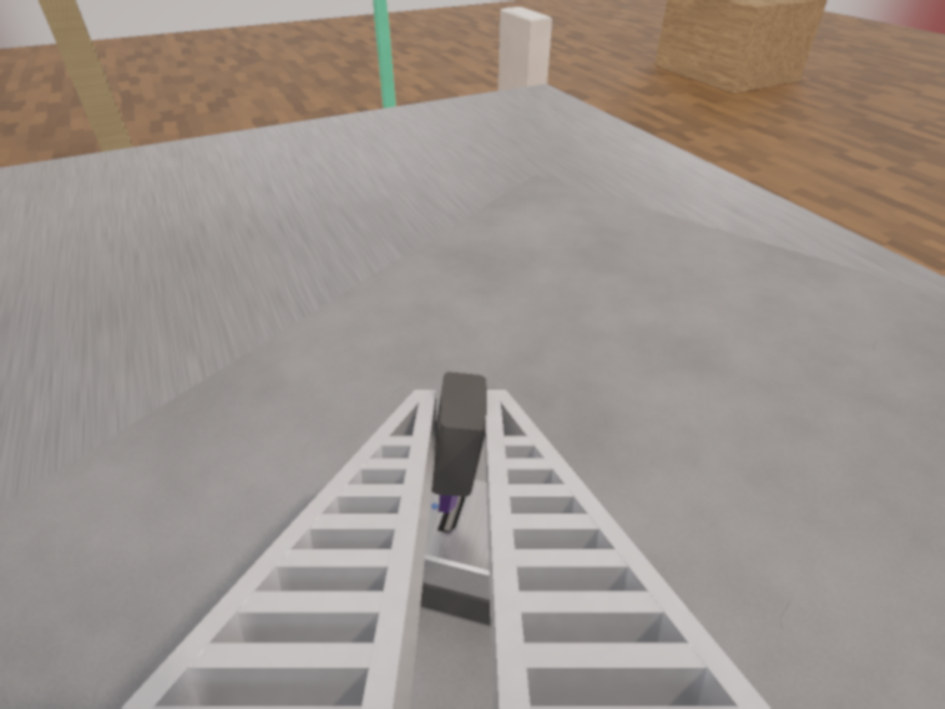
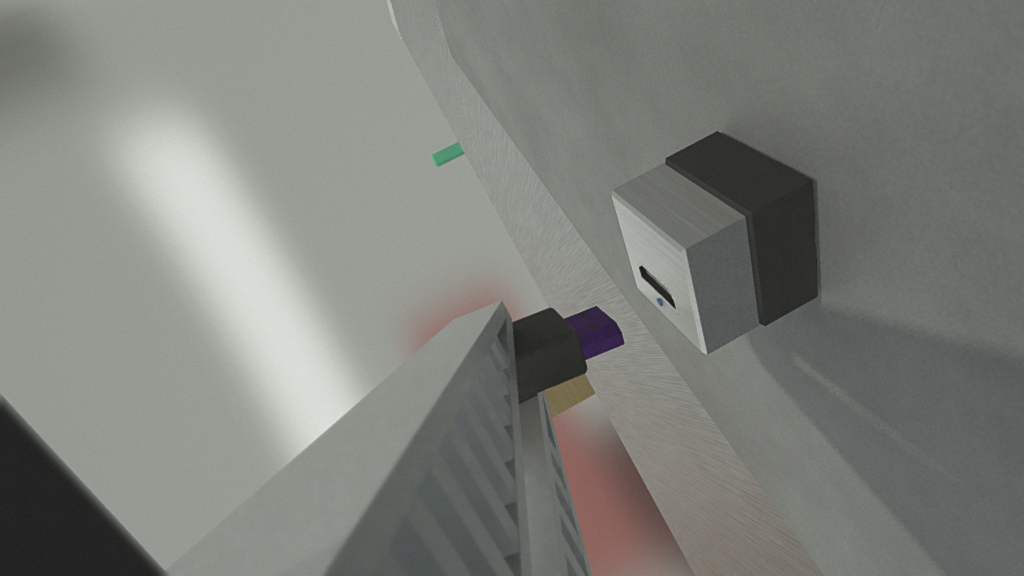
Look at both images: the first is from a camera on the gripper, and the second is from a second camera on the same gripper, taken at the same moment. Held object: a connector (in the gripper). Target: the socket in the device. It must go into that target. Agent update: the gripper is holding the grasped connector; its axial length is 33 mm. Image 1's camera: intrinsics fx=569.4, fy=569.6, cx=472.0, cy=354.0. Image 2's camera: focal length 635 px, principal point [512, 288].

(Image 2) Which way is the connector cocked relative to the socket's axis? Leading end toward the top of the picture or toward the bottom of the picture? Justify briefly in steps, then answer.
Leading end at [608, 322]
20 mm back along its center line: [520, 357]
If it were straight, that would be at [525, 368]
The difference has a component of 11.2 px toward the top of the picture
At about 4.89 px/mm, that's 11.2 / 4.89 = 2.3 mm
Its back end leans asin(2.3 / 20) = 7° that way, so its leading end points toward the bottom of the picture
Answer: down
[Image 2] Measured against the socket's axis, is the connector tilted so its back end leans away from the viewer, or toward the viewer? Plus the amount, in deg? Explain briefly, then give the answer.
If it were straight, the connector would be seen about 79° from end-on
It's seen about 74° from end-on
Its back end leans 79 - 74 = 5° toward the viewer, so its leading end points away from the viewer
Answer: toward, 5°
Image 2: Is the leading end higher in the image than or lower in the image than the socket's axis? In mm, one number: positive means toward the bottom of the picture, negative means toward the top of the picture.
+2.2
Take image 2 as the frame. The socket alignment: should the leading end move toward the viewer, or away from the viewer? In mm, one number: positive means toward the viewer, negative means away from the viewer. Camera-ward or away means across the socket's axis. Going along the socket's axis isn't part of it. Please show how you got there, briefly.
Image 2: leading end at [608, 322], socket at [656, 284]
Image 1: leading end at [447, 489], socket at [452, 510]
Let g be the gap along the axis, d the offset away from image 2's camera, and s the offset downward in image 2
s ≈ 2.2 mm
In image 2 it looks 12.4 mm out along the axis: 0.96 g + 0.28 d = 12.4
In image 1 it looks 5.2 mm out along the axis: 0.56 g + 0.75 d - 0.36 s = 5.2
Solving: g = 13.5 mm, d = -2.1 mm
Answer: -2.1
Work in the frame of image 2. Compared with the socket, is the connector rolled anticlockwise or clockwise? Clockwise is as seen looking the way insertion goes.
anticlockwise
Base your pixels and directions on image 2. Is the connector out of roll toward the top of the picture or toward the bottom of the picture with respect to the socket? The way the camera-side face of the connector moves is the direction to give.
up
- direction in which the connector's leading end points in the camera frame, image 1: [-0.14, 0.74, 0.66]
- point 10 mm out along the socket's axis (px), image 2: [616, 306]
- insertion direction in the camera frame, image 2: [0.88, -0.47, 0.09]
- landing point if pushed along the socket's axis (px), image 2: [663, 292]
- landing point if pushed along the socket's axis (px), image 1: [449, 519]
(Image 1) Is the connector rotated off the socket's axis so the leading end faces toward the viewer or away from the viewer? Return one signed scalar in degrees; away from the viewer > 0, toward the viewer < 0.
+1
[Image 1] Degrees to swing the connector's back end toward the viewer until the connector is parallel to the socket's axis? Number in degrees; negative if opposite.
-1
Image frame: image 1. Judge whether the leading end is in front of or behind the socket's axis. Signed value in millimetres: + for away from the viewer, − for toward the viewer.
-2.8
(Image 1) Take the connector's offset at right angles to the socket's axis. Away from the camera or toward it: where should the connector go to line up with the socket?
Away from it
